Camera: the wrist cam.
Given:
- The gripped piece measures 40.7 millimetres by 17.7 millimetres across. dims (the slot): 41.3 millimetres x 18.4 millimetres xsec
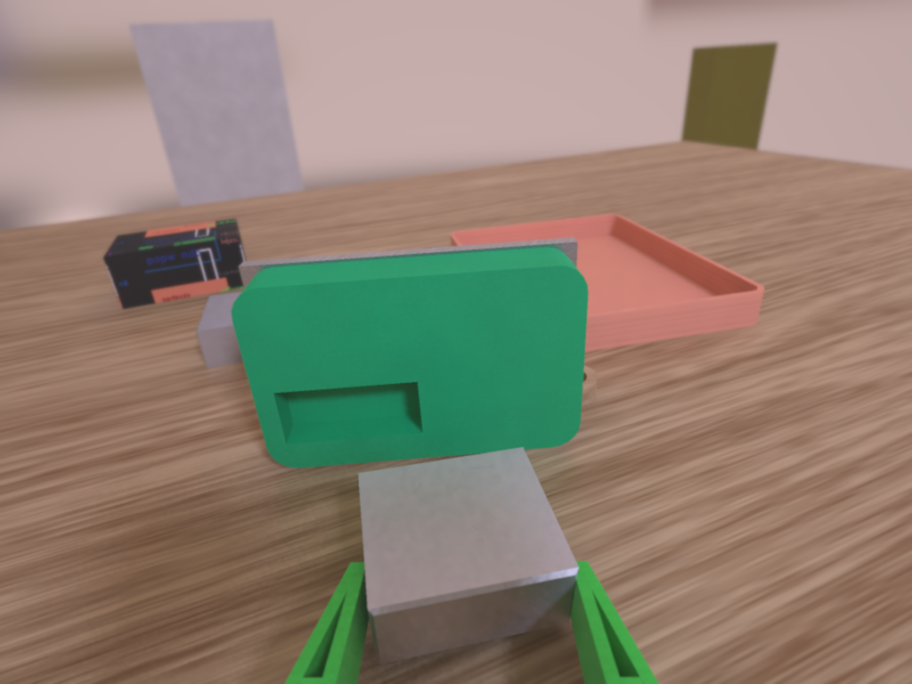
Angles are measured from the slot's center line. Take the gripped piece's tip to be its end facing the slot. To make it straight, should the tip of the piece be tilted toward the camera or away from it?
The tip should be tilted 2.8° away from the camera.
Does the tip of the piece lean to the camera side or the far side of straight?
It leans to the camera side, by 2.8°.
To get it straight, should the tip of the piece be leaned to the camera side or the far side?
Lean it 2.8° to the far side.
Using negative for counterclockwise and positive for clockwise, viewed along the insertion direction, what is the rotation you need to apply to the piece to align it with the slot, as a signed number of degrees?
-1.9°
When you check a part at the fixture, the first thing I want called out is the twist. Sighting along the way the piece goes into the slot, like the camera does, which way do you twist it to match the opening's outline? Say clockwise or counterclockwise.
counterclockwise
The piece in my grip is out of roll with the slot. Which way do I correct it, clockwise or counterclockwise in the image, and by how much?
Counterclockwise, by 1.9°.
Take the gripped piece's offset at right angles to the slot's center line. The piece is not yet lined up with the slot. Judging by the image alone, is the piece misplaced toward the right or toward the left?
Toward the right
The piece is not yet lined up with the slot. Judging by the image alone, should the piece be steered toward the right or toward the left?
Toward the left
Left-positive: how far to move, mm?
26.4 mm
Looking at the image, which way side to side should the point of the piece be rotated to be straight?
Right
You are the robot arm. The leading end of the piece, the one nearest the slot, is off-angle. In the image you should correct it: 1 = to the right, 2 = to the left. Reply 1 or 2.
1
